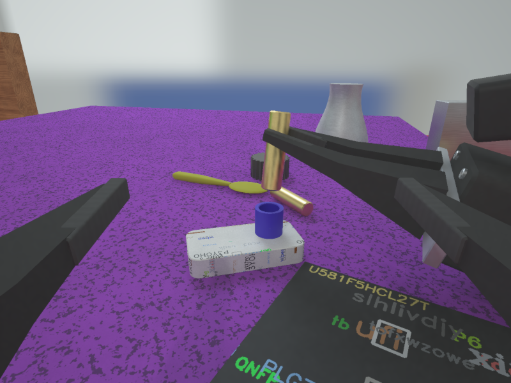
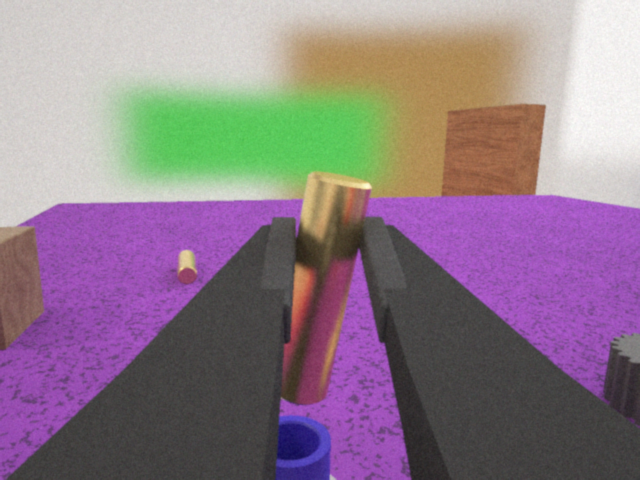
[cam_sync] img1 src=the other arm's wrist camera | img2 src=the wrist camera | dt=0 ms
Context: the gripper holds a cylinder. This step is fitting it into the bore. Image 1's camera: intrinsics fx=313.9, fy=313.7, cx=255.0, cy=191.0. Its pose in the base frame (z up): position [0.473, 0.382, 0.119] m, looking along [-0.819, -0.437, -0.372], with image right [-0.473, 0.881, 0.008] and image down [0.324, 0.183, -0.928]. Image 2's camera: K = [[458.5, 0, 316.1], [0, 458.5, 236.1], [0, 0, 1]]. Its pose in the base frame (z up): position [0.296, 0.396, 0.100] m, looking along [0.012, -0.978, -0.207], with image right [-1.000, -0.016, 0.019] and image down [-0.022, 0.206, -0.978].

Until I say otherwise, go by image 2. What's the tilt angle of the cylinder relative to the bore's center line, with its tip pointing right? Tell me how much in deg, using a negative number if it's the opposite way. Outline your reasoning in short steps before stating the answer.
Tip at (298, 389)
30 mm back along its center line: (323, 265)
If it were straight, that would be at (300, 261)
The difference has a component of 23.2 px right
At about 4.71 px/mm, that's 23.2 / 4.71 = 4.9 mm
Its back end leans asin(4.9 / 30) = 9° that way, so its tip points left
=> -9

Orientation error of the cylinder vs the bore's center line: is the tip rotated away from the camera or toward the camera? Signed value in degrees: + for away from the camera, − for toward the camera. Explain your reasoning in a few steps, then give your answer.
If it were straight, the cylinder would be seen about 60° from end-on
It's seen about 58° from end-on
Its back end leans 60 - 58 = 2° toward the camera, so its tip points away from the camera
=> +2
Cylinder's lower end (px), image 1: (270, 188)
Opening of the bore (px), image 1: (269, 207)
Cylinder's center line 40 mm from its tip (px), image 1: (278, 126)
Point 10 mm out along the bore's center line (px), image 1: (269, 193)
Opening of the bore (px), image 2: (290, 439)
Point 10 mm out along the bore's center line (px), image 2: (290, 400)
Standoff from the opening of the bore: 12.6 mm
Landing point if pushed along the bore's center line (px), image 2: (298, 439)
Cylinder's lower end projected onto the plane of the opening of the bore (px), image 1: (270, 206)
